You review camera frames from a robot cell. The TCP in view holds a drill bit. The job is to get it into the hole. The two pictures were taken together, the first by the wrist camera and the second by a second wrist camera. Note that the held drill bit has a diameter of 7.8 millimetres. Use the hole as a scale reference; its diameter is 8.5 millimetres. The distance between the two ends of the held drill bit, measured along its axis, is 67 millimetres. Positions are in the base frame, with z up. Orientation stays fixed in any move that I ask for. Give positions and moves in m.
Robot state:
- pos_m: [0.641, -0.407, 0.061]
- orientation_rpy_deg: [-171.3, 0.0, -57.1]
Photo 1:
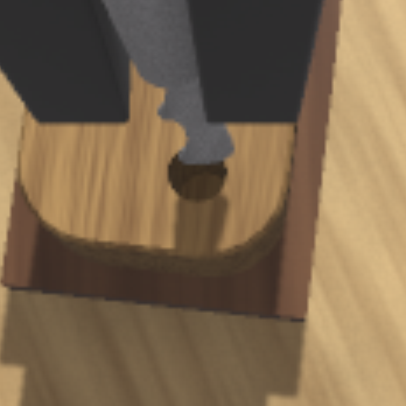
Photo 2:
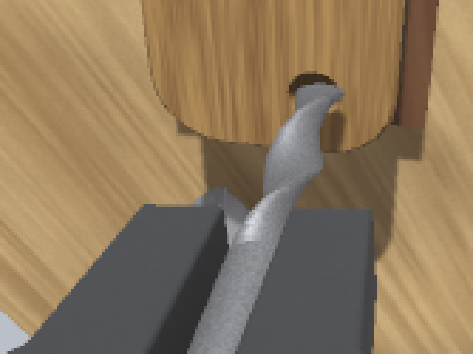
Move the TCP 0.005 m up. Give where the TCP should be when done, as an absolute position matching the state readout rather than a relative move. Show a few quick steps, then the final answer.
Now at [0.641, -0.407, 0.061]
Move by [0.000, 0.000, 0.005]
x: 0.641 + 0.000 = 0.641
y: -0.407 + 0.000 = -0.407
z: 0.061 + 0.005 = 0.066
Answer: [0.641, -0.407, 0.066]
